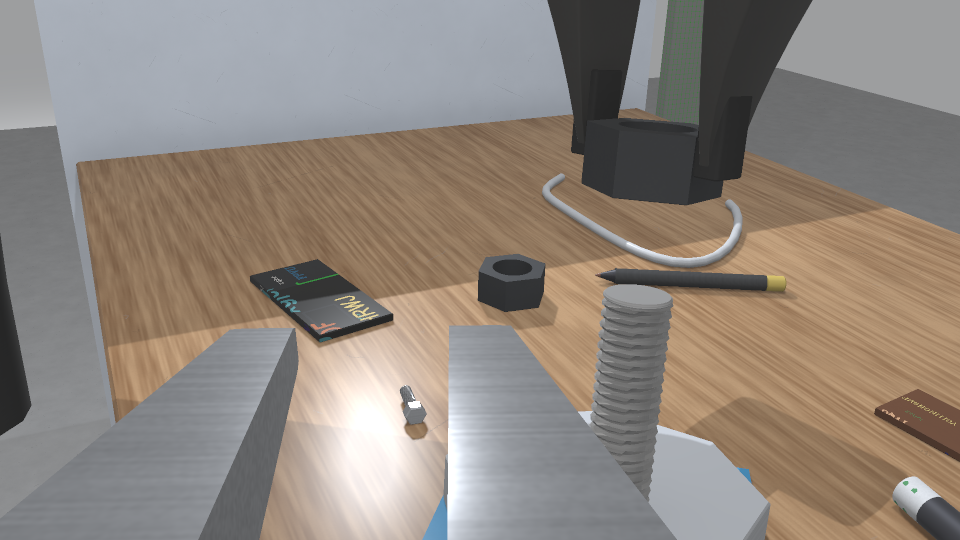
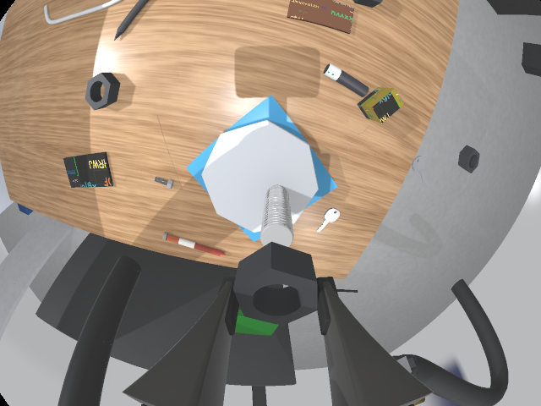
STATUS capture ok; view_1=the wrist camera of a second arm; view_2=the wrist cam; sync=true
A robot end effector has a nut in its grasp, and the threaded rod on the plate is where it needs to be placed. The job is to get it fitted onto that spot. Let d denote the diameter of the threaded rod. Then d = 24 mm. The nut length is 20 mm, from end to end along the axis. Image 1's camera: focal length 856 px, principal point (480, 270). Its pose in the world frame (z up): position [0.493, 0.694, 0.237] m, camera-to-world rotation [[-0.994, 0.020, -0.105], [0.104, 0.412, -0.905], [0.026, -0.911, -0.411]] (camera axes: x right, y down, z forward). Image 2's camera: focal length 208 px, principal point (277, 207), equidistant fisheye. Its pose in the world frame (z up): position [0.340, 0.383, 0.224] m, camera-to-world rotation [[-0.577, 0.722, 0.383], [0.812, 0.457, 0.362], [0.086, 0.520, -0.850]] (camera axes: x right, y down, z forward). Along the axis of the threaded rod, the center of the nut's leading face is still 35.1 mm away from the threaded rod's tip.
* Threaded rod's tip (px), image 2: (276, 238)
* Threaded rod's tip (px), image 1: (638, 294)
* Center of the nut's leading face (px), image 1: (650, 190)
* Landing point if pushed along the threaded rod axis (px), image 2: (277, 238)
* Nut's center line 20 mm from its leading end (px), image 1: (657, 128)
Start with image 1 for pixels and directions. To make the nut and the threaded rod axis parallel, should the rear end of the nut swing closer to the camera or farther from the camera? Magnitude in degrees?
0°
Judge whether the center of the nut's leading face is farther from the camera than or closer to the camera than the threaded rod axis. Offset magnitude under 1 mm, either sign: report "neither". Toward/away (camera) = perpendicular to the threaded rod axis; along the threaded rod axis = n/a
neither
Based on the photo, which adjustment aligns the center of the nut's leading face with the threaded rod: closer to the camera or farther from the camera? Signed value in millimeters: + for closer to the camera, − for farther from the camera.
-0.2
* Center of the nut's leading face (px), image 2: (277, 273)
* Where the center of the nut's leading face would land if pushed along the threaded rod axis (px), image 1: (638, 294)
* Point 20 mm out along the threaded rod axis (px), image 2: (276, 256)
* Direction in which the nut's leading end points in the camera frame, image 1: [-0.06, 0.96, 0.28]
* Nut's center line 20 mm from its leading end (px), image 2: (277, 300)
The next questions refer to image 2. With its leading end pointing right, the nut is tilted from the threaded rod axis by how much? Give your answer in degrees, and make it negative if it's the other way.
0
